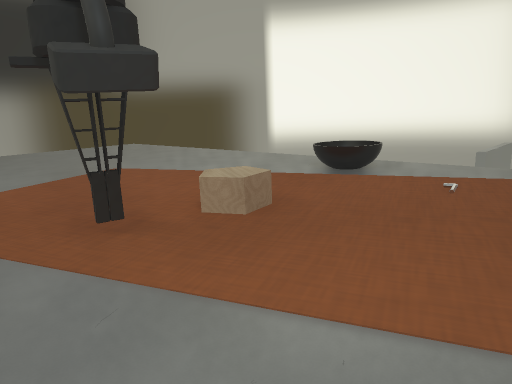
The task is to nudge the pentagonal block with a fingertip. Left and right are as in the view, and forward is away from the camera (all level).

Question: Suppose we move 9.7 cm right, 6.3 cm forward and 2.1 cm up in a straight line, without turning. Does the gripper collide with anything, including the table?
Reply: Yes.
